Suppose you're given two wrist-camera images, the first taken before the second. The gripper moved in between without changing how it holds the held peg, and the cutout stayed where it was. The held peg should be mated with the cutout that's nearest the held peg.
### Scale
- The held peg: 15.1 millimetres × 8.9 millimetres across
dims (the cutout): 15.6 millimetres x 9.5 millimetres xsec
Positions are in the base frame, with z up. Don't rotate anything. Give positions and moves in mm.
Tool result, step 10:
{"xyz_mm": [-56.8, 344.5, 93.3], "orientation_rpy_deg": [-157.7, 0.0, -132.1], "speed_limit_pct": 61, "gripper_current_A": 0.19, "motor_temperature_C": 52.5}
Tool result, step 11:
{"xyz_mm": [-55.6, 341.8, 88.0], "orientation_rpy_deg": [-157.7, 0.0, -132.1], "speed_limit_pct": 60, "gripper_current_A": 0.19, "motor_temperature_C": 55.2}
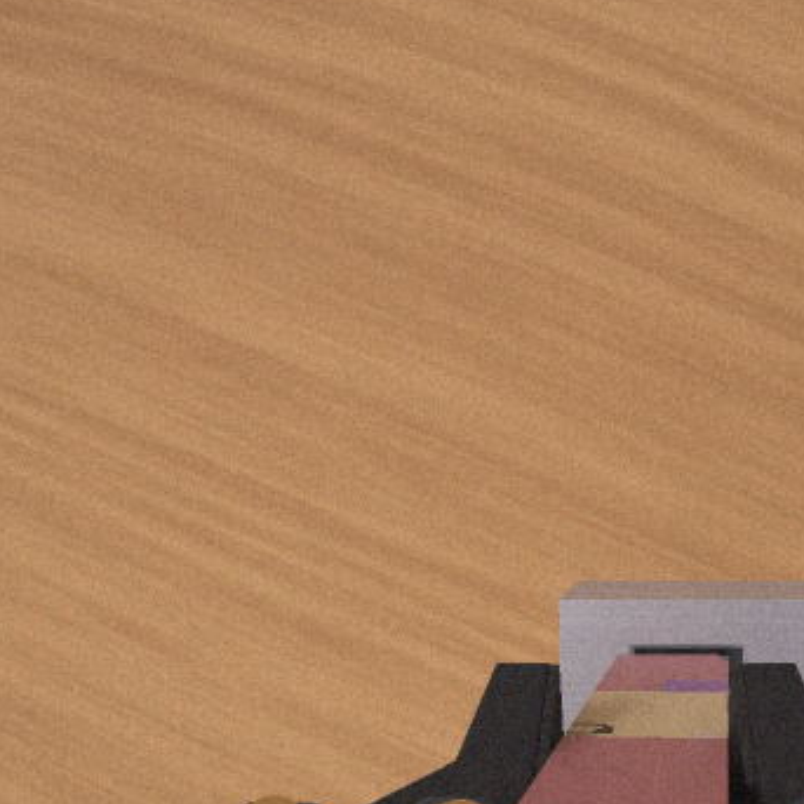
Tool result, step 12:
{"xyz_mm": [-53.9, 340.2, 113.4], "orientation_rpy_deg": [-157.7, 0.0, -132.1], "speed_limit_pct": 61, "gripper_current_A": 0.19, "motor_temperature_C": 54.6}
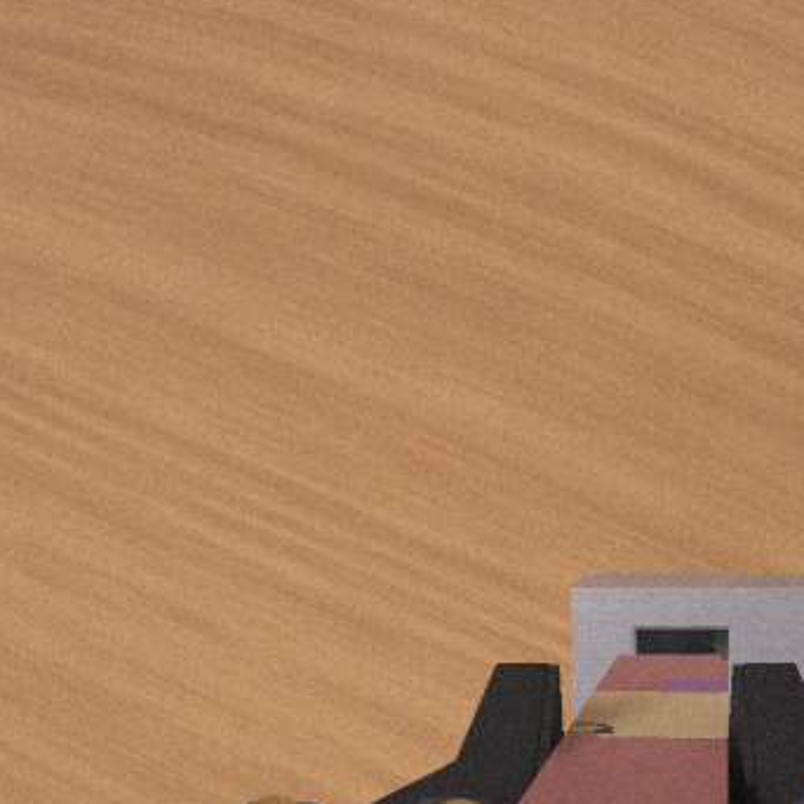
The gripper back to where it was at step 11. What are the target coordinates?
[-55.6, 341.8, 88.0]
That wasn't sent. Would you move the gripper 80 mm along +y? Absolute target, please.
[-53.9, 420.2, 113.4]
